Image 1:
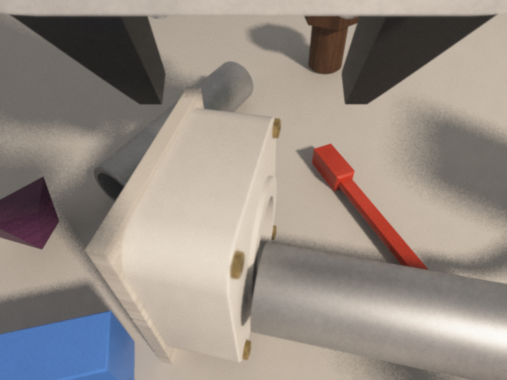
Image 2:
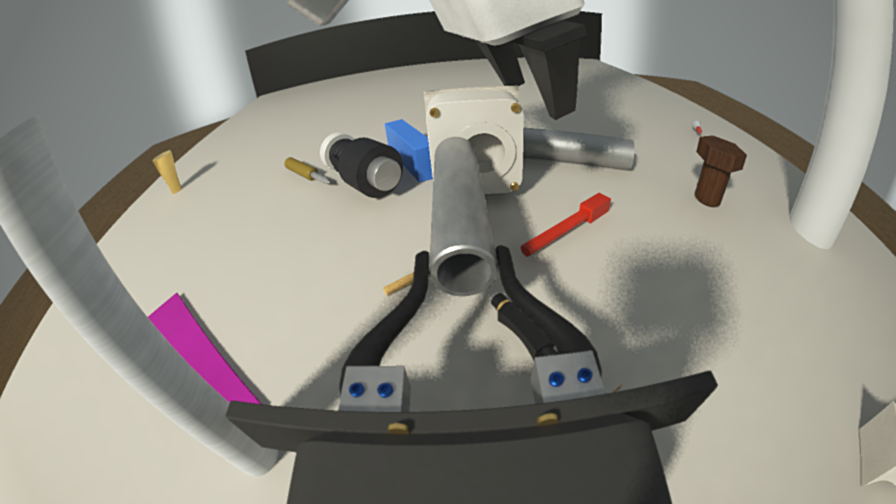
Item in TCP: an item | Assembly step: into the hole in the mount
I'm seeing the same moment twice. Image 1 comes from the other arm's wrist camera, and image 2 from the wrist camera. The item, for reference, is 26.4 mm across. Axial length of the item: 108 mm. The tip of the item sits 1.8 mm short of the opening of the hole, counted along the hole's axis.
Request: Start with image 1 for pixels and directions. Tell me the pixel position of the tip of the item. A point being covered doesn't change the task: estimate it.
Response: (260, 285)
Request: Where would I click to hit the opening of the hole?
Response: (265, 237)
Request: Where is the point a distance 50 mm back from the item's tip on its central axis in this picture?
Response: (435, 319)
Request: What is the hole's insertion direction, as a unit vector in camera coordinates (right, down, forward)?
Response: [-0.98, -0.15, 0.16]
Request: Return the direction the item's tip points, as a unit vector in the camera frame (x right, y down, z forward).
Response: [-0.98, -0.15, 0.16]
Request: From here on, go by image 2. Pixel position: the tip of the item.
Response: (455, 155)
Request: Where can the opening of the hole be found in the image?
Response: (483, 153)
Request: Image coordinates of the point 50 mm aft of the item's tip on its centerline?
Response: (458, 195)
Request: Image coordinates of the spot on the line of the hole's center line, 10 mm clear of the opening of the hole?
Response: (485, 159)
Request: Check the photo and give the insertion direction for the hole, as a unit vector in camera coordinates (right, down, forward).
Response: [-0.01, -0.64, 0.77]
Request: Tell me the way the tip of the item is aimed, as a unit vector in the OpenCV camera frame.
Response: [-0.01, -0.64, 0.77]
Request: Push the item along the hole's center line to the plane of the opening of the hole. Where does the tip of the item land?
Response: (455, 154)
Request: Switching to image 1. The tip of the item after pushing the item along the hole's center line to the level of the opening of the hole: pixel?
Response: (254, 284)
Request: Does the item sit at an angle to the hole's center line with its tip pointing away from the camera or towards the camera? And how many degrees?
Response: 0°
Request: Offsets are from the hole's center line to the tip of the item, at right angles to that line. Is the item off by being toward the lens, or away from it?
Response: Toward the lens, 9.4 mm.
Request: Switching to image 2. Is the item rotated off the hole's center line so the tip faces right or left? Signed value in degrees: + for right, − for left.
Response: 0
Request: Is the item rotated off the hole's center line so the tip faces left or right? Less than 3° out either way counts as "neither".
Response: neither
